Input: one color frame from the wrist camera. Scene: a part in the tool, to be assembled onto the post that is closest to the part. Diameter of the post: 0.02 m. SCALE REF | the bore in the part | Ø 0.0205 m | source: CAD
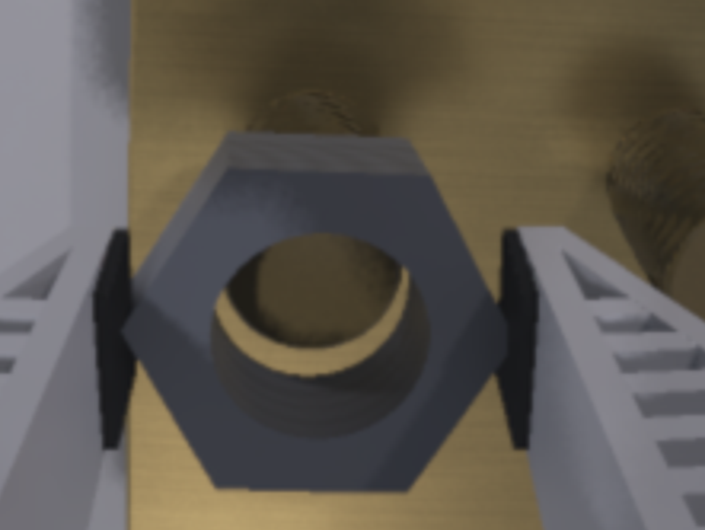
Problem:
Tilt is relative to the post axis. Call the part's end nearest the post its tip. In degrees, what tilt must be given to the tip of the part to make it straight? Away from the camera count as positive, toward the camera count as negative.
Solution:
-8°

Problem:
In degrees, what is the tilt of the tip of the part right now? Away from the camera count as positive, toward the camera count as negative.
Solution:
+8°

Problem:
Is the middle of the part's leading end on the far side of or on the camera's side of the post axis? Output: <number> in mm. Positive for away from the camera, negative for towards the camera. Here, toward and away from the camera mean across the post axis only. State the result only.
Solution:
0.0

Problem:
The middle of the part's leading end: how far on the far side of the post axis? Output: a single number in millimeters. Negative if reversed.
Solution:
0.0

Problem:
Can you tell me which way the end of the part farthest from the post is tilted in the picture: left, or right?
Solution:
Right

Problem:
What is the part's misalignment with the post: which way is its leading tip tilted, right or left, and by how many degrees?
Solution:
Left, 3 degrees

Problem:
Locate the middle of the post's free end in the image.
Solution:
(310, 273)

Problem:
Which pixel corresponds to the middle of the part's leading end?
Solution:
(310, 283)

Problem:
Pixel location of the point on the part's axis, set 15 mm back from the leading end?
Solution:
(319, 331)

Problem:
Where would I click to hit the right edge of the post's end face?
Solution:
(395, 273)

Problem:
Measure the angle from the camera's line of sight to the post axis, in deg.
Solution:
25°

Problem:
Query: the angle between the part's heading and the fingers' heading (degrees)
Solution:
8°

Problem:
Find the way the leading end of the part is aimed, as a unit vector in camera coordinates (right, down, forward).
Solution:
[-0.06, -0.08, 1.00]

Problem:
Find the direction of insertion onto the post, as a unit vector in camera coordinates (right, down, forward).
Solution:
[0.00, -0.21, 0.98]

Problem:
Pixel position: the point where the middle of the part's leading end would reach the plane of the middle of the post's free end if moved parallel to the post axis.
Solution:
(310, 273)

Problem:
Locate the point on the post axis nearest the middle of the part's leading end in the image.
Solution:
(310, 284)

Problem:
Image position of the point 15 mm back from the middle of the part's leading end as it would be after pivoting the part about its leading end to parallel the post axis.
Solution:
(309, 350)
